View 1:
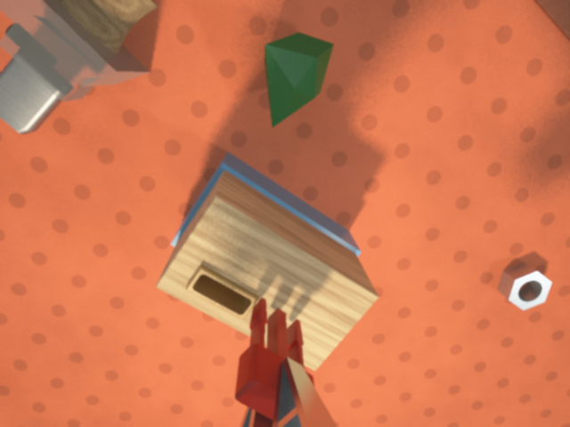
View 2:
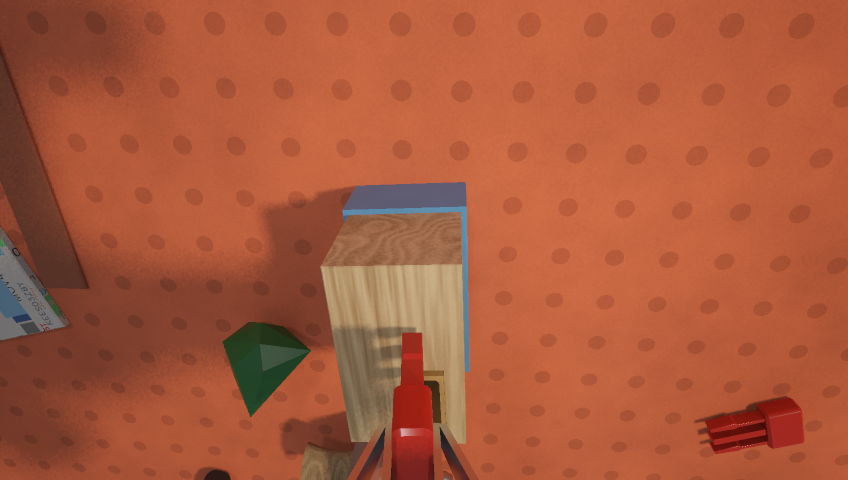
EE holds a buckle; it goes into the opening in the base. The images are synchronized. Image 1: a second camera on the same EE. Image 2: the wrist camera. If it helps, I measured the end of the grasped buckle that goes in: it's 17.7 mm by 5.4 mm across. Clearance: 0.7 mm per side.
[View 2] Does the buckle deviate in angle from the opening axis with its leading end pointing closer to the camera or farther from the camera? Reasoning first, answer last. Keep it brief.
Leading end at [412, 356]
30 mm back along its center line: [412, 446]
If it were straight, that would be at [399, 448]
The difference has a component of 2.6 px closer to the camera
At about 3.23 px/mm, that's 2.6 / 3.23 = 0.8 mm
Its back end leans asin(0.8 / 30) = 2° that way, so its leading end points farther from the camera
Answer: farther
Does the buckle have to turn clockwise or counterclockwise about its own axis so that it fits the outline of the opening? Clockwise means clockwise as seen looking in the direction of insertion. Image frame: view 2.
counterclockwise
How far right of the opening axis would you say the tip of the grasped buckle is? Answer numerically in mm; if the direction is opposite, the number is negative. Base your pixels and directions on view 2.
-6.1
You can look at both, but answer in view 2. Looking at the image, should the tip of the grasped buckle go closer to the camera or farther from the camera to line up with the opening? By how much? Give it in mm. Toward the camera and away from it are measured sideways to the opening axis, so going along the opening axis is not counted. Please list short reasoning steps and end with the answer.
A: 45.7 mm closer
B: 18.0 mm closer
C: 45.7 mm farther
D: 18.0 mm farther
View 2: leading end at [412, 356], opening at [428, 405]
View 1: leading end at [276, 314], opening at [222, 295]
Let g be the gap along the axis, d the offset away from view 2's camera, and s the offset to the right in view 2
s ≈ -6.1 mm
In view 2 it looks -12.3 mm out along the axis: 0.72 g + 0.7 d + 0.02 s = -12.3
In view 1 it looks 3.8 mm out along the axis: 0.53 g - 0.44 d + 0.73 s = 3.8
Solving: g = 0.6 mm, d = -18.0 mm
Answer: D
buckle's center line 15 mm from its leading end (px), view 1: [276, 347]
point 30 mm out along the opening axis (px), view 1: [211, 359]
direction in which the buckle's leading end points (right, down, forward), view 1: [-0.02, -0.42, 0.91]
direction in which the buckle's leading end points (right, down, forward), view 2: [-0.02, -0.42, 0.91]
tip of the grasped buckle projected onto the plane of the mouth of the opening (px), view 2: [412, 355]
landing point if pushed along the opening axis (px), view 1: [276, 313]
